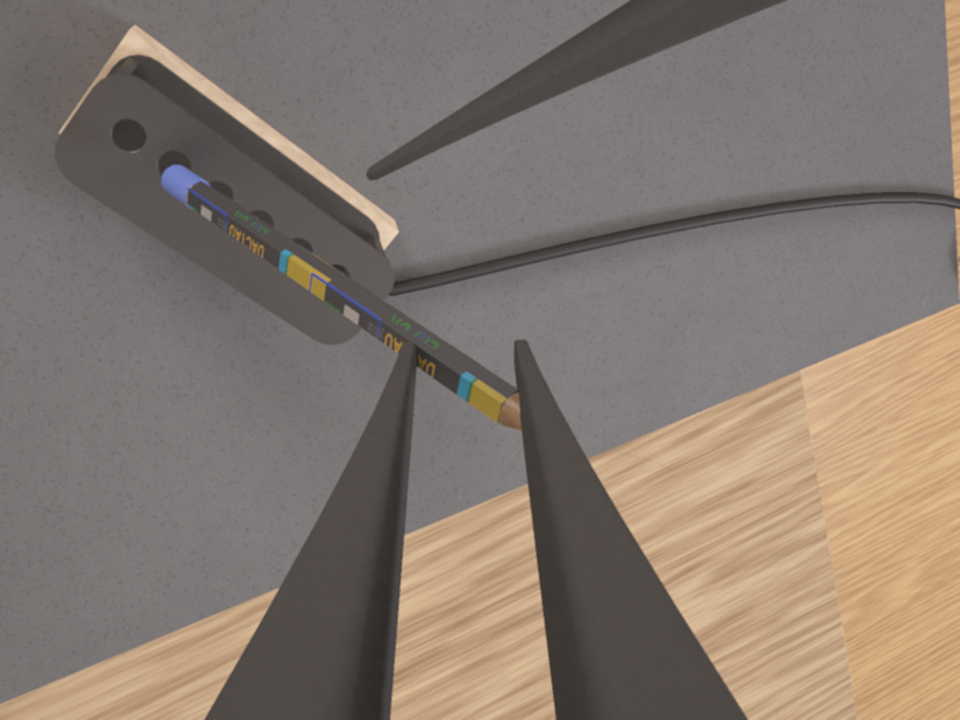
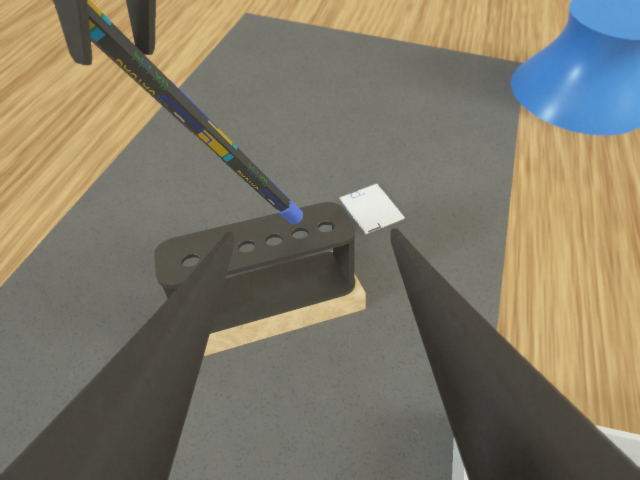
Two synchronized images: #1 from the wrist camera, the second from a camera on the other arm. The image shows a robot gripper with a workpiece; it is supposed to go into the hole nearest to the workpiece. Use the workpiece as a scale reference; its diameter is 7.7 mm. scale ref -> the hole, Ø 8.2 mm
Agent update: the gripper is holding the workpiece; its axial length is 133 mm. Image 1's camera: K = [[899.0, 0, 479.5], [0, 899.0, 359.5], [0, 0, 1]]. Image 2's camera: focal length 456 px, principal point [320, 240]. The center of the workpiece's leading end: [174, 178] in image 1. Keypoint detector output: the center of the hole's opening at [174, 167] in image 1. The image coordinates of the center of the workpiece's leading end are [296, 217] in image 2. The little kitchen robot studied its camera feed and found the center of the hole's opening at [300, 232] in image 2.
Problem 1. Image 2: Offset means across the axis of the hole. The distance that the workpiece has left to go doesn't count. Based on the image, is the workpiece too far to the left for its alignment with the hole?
Yes

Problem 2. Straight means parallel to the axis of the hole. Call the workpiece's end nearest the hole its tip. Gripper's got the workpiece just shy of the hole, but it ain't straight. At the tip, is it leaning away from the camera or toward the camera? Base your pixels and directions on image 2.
Away

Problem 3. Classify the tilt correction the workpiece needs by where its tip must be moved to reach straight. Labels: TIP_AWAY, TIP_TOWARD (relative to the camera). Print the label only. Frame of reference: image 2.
TIP_TOWARD

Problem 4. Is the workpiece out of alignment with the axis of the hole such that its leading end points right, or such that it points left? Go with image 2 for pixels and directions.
Right

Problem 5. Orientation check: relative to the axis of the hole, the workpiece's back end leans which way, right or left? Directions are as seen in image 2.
Left
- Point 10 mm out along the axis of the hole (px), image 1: [170, 176]
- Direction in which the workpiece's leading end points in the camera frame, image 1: [-0.67, -0.44, 0.60]
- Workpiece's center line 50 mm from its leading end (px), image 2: [236, 160]
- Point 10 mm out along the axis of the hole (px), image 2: [298, 216]
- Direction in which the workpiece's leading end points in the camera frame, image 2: [0.41, 0.39, 0.82]
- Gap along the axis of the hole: 9.6 mm
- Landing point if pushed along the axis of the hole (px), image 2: [298, 233]
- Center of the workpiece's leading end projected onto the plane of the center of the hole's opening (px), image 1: [177, 169]

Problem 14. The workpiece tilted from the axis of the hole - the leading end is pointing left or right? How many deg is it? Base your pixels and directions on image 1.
Left, 30°

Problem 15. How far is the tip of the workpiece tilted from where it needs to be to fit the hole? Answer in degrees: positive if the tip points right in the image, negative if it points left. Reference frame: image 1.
-30°
